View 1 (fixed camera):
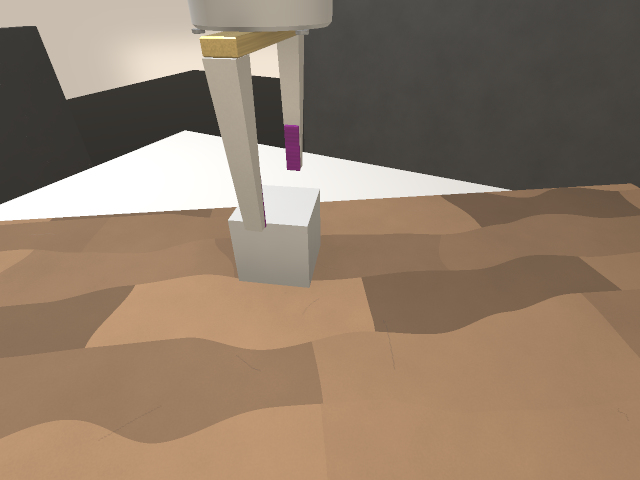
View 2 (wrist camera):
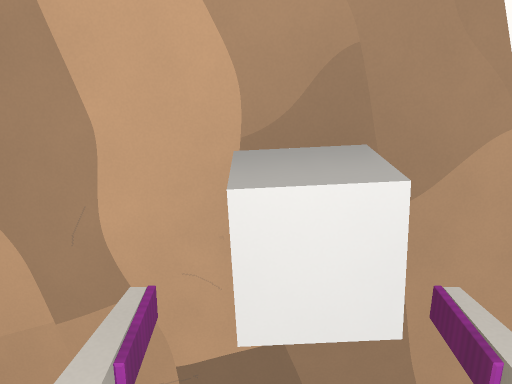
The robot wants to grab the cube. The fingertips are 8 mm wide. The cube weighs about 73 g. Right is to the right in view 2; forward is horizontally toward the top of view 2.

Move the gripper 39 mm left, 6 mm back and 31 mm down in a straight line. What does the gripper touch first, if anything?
The cube
